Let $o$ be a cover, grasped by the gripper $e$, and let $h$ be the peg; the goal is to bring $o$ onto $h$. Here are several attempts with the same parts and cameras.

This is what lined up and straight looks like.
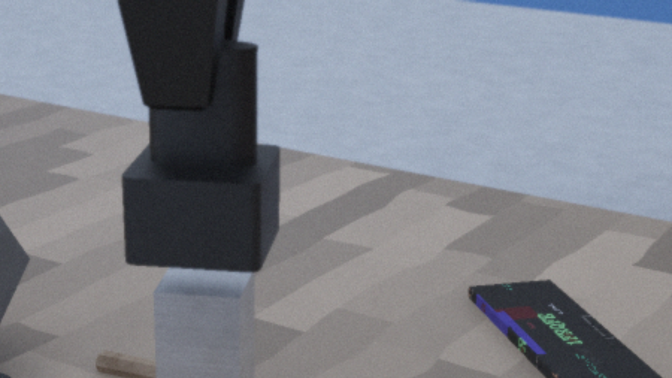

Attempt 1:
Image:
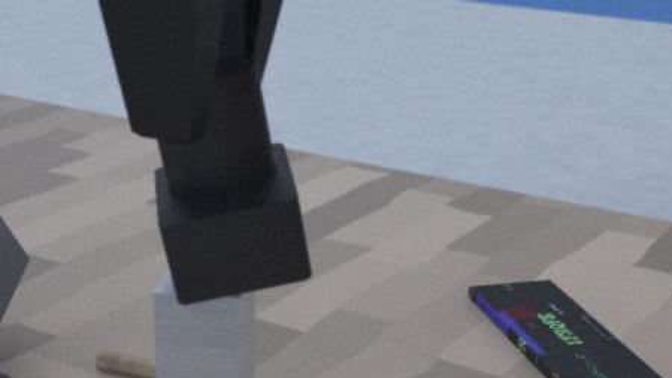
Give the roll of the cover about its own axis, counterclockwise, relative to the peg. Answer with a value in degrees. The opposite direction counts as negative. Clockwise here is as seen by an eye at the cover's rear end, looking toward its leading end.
+14
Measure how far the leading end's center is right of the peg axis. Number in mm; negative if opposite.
+7.4
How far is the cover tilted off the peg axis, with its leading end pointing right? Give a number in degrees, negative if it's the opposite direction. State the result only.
+11
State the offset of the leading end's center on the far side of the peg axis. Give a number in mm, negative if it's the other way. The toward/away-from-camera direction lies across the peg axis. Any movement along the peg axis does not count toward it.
-0.7
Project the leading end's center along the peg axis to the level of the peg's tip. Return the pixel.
(240, 280)

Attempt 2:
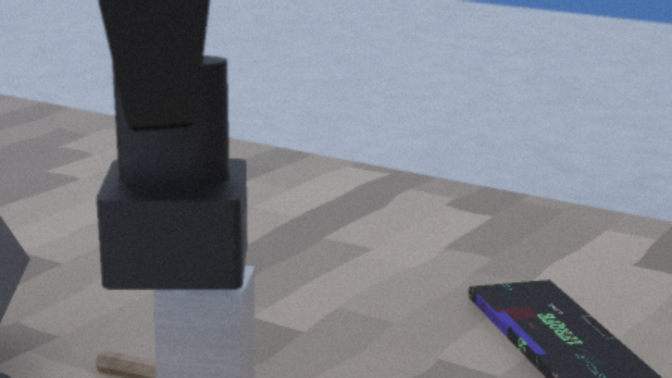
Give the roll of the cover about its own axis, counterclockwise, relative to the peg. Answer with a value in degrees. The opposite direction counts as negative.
+8
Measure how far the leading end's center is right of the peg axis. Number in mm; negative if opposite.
-5.8
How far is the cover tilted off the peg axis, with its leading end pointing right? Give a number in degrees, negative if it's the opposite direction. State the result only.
+1
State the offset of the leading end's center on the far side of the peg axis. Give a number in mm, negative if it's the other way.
-6.6
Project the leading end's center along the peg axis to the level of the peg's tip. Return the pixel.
(178, 291)
